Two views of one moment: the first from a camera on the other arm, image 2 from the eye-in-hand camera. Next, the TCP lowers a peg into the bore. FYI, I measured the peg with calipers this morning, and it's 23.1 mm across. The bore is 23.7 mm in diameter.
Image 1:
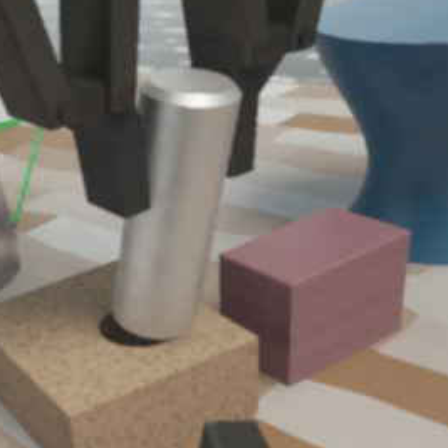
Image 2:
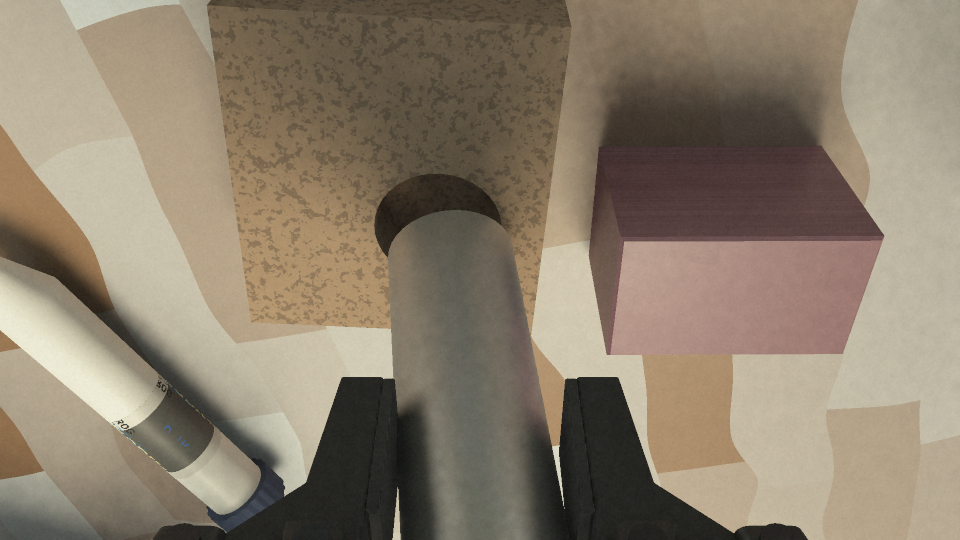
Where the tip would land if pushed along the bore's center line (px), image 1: (154, 326)
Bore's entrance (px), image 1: (140, 324)

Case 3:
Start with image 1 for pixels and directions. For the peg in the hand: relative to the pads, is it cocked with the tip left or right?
Left
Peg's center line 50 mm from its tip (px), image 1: (180, 150)
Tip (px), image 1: (153, 319)
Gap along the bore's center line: 2.0 mm
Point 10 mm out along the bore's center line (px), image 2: (435, 260)

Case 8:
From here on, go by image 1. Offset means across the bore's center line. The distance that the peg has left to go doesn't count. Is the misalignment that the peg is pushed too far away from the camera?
No
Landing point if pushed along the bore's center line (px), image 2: (450, 243)
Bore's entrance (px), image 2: (438, 229)
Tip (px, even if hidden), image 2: (450, 249)

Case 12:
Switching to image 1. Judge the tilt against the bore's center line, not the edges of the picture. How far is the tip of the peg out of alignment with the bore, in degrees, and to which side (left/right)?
11 degrees, left

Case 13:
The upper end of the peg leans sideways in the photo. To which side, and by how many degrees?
Right, 11°
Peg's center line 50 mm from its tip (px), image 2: (479, 492)

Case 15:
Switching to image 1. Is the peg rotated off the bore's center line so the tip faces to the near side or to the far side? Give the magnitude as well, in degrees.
Far side, 4°

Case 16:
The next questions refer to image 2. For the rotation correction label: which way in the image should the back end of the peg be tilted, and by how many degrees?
Left, 7°

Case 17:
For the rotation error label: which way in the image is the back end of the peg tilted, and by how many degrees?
Right, 7°

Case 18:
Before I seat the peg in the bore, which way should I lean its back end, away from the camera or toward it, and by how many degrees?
Toward the camera, by 9 degrees.
